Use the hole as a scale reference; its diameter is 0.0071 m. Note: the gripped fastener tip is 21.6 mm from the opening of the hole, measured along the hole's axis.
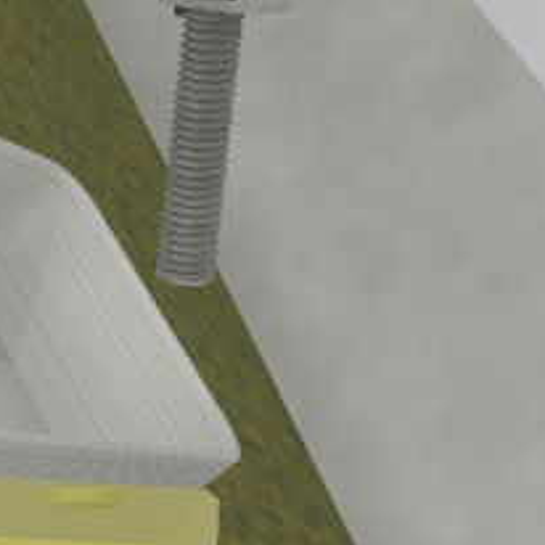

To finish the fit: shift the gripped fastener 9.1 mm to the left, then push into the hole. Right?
Not yet. Tilt the gripped fastener's back end 3.1° to the left and 17.2° further from the camera, pivoting on its leading end. Then make that move, and guide it straight in.

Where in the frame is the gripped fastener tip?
(184, 275)

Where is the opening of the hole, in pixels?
(81, 498)

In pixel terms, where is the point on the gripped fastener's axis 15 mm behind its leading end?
(201, 129)

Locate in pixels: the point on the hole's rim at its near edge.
(79, 506)

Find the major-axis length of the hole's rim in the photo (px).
74

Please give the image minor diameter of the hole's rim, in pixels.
16

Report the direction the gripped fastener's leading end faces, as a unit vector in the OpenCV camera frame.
[-0.12, 0.98, 0.17]

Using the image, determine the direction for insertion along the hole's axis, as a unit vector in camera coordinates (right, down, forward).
[-0.04, 0.99, -0.12]

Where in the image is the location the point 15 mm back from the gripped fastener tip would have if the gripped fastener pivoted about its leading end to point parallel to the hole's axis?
(191, 123)

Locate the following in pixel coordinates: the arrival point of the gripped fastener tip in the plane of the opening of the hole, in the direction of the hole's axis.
(174, 500)
